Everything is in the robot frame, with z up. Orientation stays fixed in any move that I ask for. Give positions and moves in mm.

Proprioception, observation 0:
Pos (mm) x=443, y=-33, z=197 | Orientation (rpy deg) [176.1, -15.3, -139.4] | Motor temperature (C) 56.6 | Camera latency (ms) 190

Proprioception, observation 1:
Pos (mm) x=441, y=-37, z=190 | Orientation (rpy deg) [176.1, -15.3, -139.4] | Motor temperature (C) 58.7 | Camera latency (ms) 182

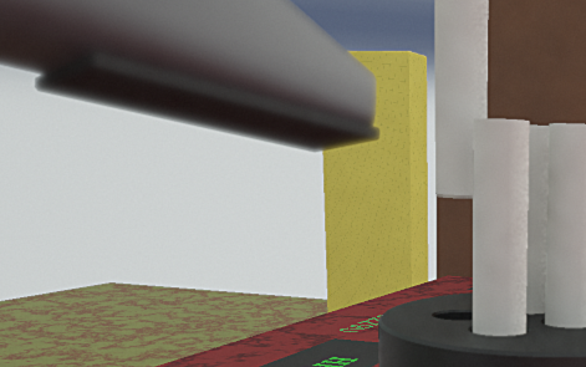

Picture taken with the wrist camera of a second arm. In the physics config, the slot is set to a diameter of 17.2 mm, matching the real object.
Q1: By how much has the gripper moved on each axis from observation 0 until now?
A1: x=-2, y=-4, z=-7
